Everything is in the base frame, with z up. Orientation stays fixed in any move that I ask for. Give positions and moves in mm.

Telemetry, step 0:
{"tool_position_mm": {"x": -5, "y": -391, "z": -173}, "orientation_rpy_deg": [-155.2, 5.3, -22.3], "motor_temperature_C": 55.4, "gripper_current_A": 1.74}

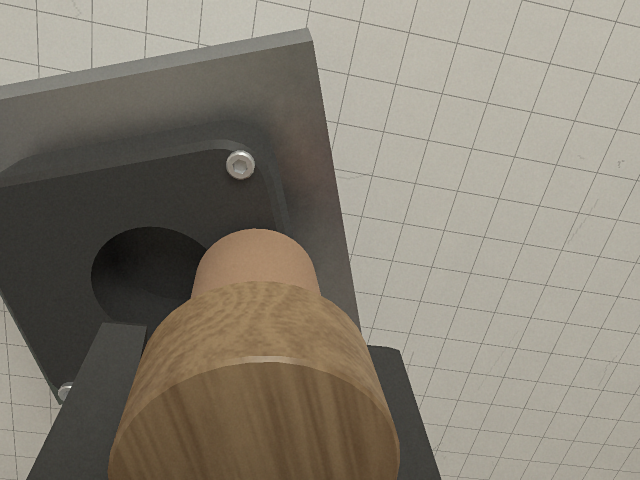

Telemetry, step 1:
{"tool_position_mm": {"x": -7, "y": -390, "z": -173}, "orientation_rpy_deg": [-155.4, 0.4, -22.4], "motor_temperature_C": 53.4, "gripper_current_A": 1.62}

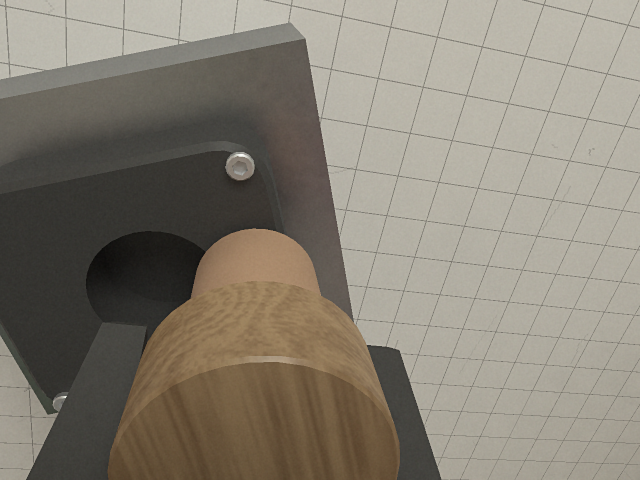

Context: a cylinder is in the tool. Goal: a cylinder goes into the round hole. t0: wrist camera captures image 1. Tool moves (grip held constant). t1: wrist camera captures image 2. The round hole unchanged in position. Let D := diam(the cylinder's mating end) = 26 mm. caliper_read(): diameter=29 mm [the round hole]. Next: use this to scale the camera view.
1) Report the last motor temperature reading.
53.4 C

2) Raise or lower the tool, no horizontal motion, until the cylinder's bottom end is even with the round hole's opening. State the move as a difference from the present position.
{"x": 0, "y": 0, "z": -1}

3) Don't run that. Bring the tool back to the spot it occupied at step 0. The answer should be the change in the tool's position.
{"x": 2, "y": -1, "z": 0}

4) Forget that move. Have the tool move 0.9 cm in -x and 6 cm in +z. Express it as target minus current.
{"x": -9, "y": 0, "z": 60}
